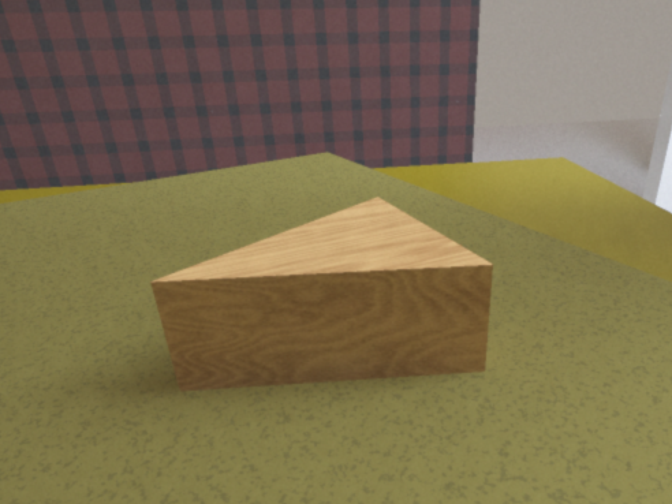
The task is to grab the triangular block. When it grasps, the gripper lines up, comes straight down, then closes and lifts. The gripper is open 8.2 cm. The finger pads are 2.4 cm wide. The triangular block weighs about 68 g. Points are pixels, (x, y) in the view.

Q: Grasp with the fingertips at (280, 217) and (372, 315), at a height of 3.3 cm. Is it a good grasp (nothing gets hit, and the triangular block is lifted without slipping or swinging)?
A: Yes
